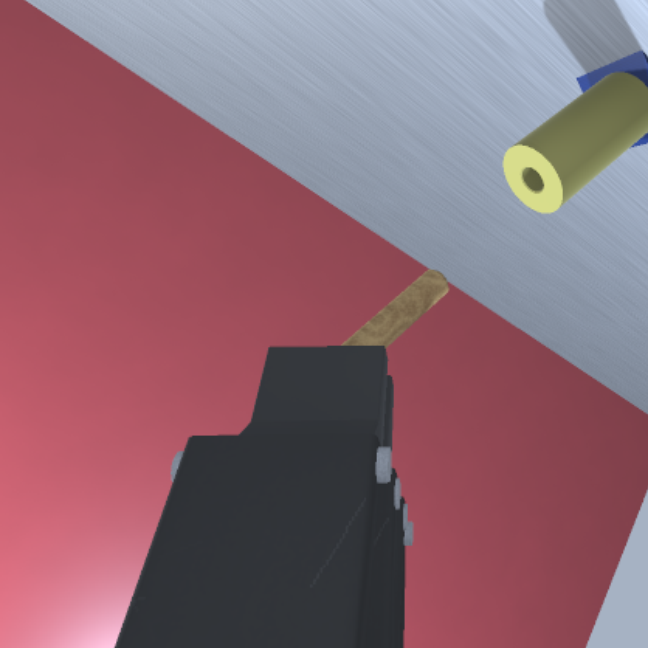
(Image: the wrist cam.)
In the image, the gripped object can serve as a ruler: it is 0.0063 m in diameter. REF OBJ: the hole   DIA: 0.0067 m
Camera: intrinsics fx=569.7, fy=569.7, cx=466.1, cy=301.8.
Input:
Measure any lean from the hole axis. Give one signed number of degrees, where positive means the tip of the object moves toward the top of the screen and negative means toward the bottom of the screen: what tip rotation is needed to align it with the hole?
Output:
-2

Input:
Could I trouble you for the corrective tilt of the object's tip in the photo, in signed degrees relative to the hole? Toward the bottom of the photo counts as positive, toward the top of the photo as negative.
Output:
+2°

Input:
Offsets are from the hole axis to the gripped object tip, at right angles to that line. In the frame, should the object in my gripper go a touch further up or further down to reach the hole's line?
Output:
up

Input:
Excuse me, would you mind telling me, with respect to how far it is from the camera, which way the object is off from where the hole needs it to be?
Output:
Too near the camera

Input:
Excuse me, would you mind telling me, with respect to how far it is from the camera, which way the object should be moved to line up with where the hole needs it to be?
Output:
Farther from the camera
